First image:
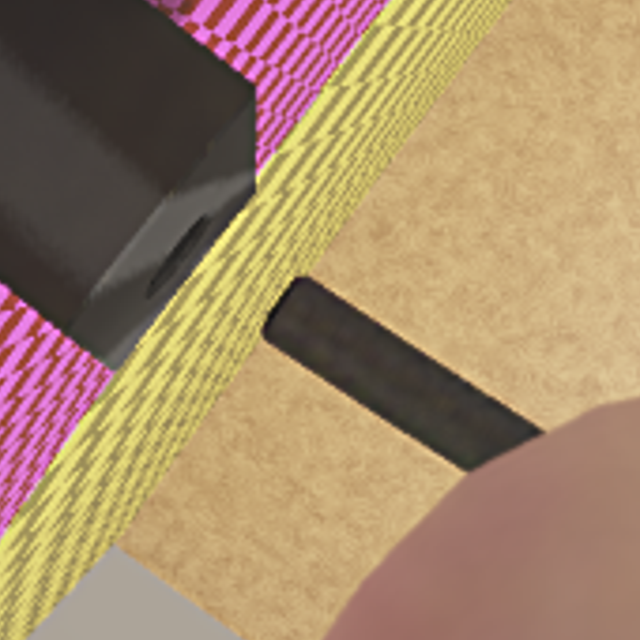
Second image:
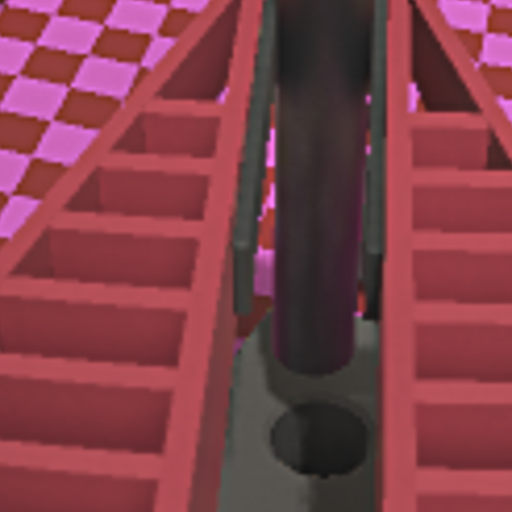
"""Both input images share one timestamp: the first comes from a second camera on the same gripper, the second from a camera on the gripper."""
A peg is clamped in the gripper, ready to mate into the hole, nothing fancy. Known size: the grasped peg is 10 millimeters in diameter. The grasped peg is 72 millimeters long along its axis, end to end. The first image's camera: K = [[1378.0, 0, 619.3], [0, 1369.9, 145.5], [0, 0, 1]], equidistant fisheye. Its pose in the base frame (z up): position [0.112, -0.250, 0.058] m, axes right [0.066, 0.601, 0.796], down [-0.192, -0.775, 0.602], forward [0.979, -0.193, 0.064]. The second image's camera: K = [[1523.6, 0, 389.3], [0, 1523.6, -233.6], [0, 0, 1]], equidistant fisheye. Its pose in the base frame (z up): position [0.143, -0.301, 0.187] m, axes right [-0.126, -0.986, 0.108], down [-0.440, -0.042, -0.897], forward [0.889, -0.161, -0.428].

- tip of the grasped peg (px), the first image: (278, 302)
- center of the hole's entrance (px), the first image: (180, 253)
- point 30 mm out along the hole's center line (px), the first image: (372, 399)
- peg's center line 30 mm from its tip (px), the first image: (478, 434)
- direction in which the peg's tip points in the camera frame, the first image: [-0.83, -0.56, -0.06]
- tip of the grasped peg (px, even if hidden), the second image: (313, 351)
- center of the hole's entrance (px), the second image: (321, 434)
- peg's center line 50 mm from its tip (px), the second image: (325, 21)
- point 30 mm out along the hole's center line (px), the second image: (342, 271)
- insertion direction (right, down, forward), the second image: [-0.11, 0.90, 0.43]
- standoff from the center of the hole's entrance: 13 mm
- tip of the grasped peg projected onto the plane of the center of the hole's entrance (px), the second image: (305, 419)
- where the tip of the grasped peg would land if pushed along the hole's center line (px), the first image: (194, 238)
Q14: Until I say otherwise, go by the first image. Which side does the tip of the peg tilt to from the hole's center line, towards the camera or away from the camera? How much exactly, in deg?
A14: away, 1°
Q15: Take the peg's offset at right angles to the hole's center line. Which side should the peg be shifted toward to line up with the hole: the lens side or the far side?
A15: the lens side
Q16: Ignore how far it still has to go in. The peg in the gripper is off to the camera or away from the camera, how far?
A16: Away from the camera, 2 mm.
